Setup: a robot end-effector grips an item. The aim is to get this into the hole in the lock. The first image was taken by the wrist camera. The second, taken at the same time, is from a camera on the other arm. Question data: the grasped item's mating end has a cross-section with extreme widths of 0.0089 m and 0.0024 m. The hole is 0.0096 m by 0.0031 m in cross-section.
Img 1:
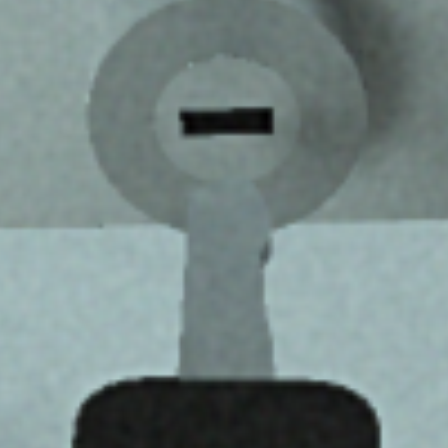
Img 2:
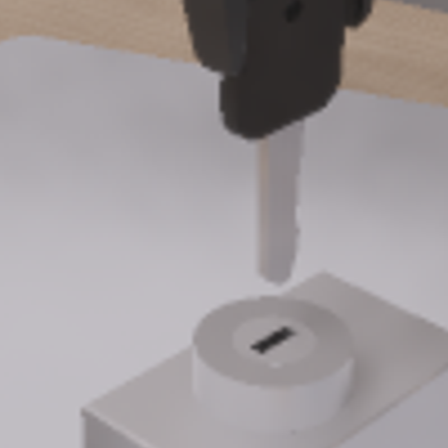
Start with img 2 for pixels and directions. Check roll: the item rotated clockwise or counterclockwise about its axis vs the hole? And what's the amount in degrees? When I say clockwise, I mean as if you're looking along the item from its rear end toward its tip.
Clockwise, 1°

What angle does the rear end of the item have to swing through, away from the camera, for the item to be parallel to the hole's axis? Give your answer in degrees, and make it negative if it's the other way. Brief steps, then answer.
If it were straight, the item would be seen about 58° from end-on
It's seen about 57° from end-on
Its rear end leans 58 - 57 = 1° toward the camera, so its tip points away from the camera
=> 1

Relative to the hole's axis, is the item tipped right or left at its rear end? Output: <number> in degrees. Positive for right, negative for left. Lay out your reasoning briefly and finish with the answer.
Tip at (279, 280)
50 mm back along its center line: (285, 18)
If it were straight, that would be at (289, 15)
The difference has a component of 4.5 px left
At about 6.26 px/mm, that's 4.5 / 6.26 = 0.7 mm
Its rear end leans asin(0.7 / 50) = 1° that way, so its tip points right
=> -1
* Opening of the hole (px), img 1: (227, 121)
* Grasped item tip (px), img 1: (236, 188)
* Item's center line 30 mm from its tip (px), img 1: (229, 383)
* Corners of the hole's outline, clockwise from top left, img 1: (179, 109), (274, 107), (274, 134), (180, 135)
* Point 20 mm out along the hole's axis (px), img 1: (227, 235)
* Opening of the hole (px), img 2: (273, 340)
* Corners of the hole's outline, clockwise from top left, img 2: (248, 347), (285, 325), (298, 332), (261, 354)
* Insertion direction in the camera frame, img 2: [-0.05, 0.92, 0.39]
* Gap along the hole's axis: 12.1 mm
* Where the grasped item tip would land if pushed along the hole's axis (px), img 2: (277, 338)
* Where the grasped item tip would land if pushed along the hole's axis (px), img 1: (235, 121)
